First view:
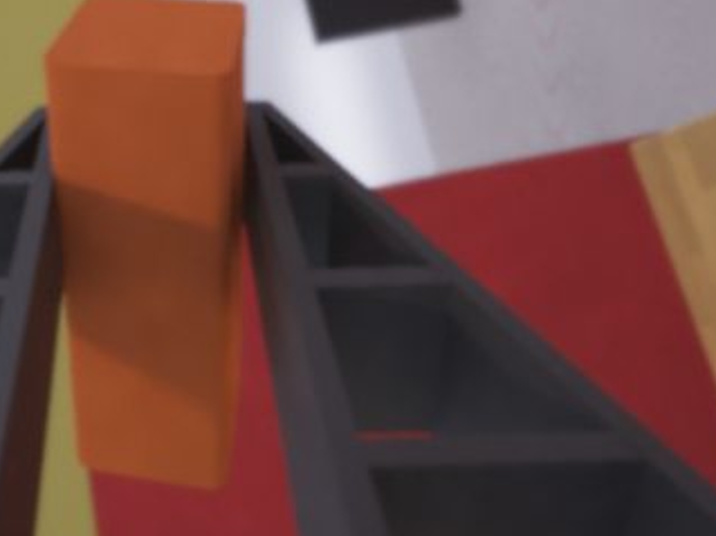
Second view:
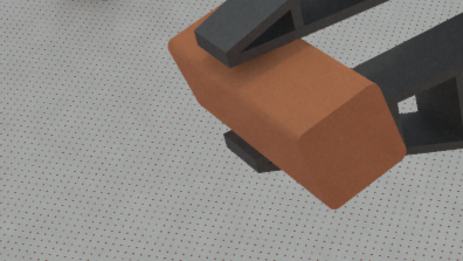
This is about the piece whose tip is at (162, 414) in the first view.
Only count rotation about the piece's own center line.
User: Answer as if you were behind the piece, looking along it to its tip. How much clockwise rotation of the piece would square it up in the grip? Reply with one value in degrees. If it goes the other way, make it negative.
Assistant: -12.0
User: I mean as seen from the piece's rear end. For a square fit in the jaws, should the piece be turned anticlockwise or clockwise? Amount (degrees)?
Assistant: 12.0° anticlockwise
